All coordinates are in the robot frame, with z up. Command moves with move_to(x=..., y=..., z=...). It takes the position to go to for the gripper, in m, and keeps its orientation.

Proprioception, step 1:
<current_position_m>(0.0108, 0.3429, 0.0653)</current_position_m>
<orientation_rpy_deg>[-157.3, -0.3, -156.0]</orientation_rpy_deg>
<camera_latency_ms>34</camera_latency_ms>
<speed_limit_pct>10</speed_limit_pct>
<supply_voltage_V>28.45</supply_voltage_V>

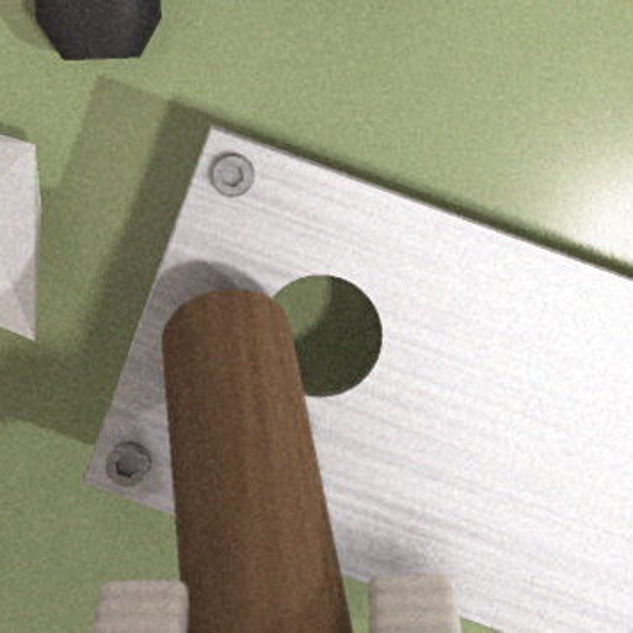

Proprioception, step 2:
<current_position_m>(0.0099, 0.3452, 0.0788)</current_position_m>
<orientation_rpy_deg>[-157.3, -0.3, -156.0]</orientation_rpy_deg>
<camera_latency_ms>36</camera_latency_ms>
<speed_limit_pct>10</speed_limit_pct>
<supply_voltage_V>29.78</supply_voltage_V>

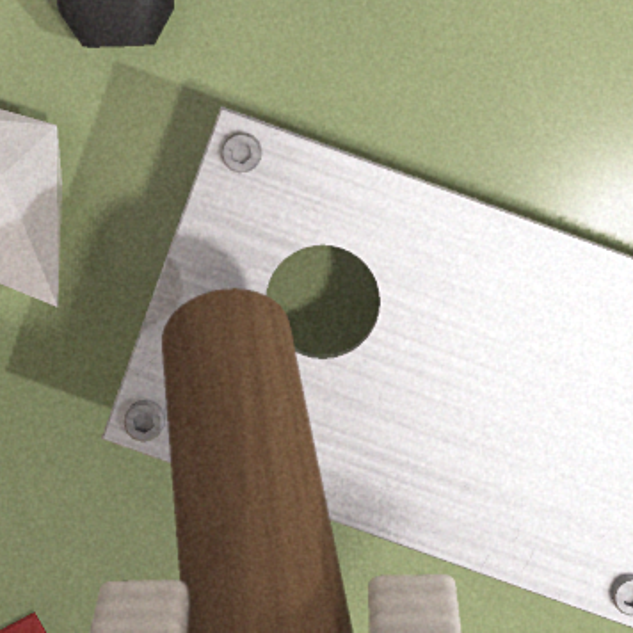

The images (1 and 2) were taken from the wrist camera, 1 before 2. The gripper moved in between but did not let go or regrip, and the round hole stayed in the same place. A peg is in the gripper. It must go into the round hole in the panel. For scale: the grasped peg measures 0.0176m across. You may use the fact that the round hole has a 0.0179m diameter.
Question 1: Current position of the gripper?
(0.0099, 0.3452, 0.0788)

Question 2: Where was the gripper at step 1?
(0.0108, 0.3429, 0.0653)
